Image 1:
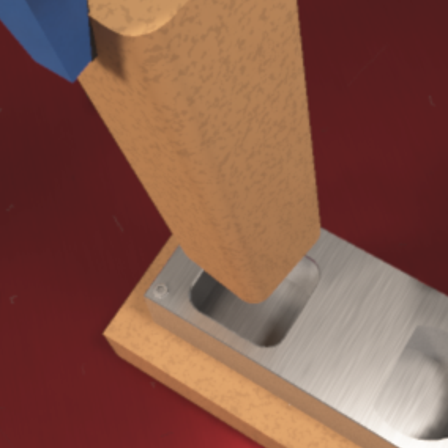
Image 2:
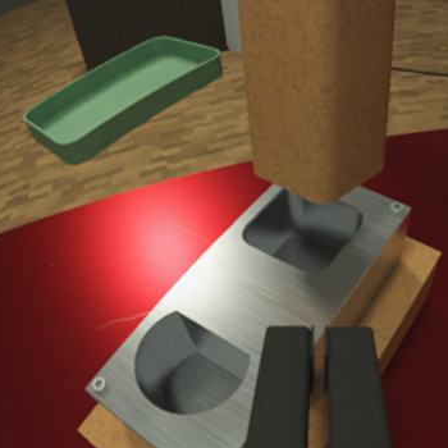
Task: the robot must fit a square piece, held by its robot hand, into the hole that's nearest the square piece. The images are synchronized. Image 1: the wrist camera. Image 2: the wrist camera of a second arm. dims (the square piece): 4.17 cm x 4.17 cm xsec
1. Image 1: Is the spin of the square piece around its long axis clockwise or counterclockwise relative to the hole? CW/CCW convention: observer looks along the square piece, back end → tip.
clockwise
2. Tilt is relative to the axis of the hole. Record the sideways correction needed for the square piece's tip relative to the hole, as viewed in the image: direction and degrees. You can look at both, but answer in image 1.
Left, 8.7°
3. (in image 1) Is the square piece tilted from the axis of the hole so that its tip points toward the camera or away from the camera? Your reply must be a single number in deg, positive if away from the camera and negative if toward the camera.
0.7
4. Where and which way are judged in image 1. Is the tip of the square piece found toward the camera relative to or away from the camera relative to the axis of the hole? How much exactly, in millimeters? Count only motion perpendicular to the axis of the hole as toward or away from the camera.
away, 7.4 mm
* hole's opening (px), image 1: [254, 284]
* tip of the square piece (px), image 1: [250, 237]
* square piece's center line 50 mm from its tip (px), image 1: [229, 176]
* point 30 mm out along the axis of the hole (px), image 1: [256, 258]
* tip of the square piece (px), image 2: [319, 167]
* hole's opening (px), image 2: [303, 224]
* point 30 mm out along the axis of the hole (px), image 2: [300, 174]
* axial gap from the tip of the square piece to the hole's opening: 32.1 mm
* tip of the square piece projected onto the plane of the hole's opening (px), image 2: [319, 221]
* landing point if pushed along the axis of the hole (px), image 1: [249, 267]
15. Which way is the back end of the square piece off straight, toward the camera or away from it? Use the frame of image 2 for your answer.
Away from the camera, by 8.8°.
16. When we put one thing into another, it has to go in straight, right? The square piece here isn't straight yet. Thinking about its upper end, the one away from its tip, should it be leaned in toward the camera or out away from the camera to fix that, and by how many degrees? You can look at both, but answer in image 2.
In toward the camera, 8.8 degrees.
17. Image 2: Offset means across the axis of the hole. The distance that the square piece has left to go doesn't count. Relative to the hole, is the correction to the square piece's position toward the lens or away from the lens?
Toward the lens
